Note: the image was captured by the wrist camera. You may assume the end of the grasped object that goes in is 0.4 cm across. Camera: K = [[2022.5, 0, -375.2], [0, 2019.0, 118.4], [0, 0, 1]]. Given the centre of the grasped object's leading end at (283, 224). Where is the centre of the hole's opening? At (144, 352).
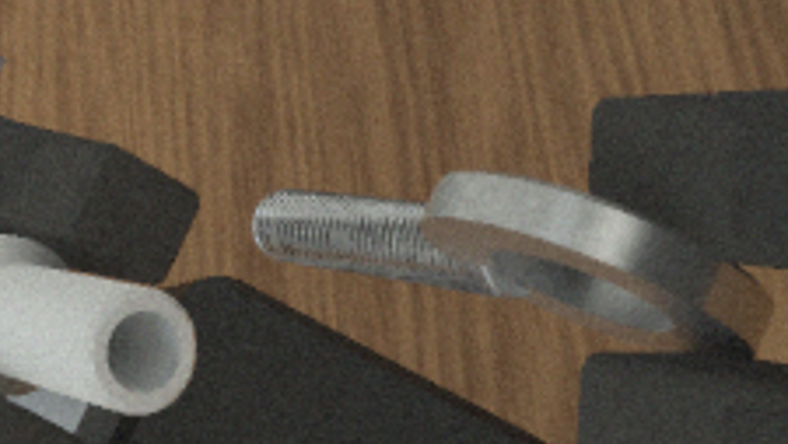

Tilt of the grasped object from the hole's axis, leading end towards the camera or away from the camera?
Away

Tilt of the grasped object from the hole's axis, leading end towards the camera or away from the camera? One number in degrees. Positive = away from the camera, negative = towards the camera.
2

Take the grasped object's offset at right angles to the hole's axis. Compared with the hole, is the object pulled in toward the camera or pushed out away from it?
Pushed out

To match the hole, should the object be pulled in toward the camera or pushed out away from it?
Pulled in

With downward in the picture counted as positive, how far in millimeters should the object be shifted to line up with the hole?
+8.1 mm

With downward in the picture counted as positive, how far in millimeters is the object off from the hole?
-8.1 mm
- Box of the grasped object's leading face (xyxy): [250, 187, 317, 261]
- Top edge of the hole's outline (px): (151, 311)
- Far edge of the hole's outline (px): (180, 358)
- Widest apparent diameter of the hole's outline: 83 px
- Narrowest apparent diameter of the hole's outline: 73 px
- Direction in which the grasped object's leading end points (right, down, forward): [-0.23, -0.02, 0.97]
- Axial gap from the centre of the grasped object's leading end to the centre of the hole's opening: 2.6 mm
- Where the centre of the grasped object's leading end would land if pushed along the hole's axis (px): (256, 221)
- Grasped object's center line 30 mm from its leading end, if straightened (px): (732, 281)
